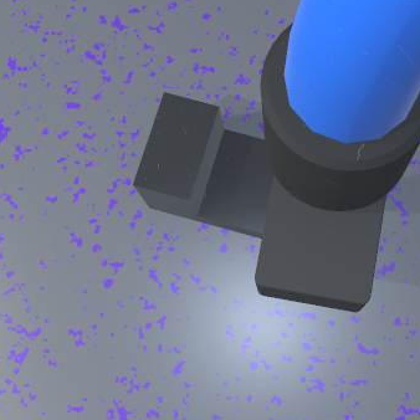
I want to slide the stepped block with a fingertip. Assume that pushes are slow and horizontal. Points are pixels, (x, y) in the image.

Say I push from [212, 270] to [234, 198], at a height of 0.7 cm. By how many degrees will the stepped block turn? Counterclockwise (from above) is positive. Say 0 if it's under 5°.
23
